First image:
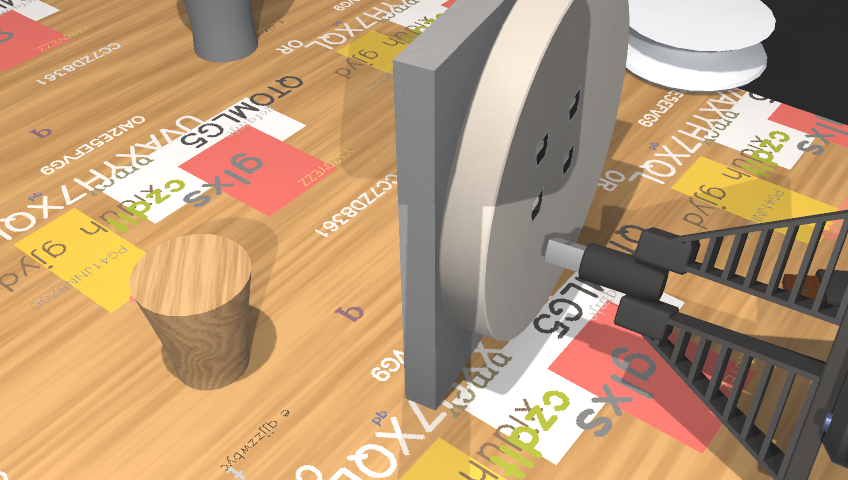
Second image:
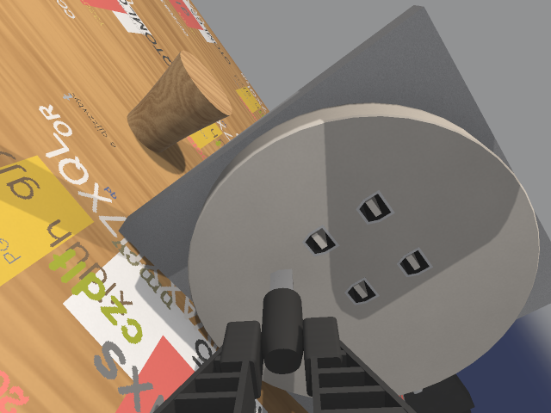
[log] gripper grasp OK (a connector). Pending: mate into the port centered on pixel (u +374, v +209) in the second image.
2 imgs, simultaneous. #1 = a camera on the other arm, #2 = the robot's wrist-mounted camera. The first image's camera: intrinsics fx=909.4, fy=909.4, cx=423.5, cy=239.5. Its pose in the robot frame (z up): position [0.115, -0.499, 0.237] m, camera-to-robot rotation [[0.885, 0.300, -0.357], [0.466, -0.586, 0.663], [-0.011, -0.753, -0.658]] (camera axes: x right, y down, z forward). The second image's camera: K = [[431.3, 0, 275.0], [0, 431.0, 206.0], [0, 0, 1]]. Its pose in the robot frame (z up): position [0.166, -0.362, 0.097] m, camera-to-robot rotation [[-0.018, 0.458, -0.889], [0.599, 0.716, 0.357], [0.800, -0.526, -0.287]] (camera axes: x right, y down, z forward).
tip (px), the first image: (549, 249)
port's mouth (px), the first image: (542, 149)
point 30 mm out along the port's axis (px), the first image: (642, 178)
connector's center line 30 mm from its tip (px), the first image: (641, 278)
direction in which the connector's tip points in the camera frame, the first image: [-0.87, -0.29, 0.39]
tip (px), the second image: (282, 279)
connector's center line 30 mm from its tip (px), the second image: (282, 342)
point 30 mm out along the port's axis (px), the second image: (395, 263)
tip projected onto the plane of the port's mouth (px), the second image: (282, 270)
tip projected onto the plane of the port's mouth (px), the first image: (535, 244)
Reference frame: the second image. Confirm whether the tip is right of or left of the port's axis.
left
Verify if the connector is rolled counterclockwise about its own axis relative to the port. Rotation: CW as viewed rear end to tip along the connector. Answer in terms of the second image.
no
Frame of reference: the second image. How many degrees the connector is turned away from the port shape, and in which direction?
32° clockwise
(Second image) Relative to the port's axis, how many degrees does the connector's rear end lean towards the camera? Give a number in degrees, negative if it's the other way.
2
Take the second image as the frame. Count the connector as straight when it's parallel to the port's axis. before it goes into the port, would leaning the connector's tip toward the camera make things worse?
no
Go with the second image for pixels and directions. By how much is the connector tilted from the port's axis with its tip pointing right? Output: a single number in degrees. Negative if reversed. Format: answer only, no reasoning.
-1
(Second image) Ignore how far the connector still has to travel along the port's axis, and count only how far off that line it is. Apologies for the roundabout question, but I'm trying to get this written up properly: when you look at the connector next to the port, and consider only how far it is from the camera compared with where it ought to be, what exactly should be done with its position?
Move it closer to the camera
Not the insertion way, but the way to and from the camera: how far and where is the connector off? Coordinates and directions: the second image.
18.4 mm too far from the camera
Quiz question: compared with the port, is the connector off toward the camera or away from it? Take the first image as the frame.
Away from it
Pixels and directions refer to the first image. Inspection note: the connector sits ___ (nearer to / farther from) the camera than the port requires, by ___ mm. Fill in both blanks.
Farther from, 26.0 mm
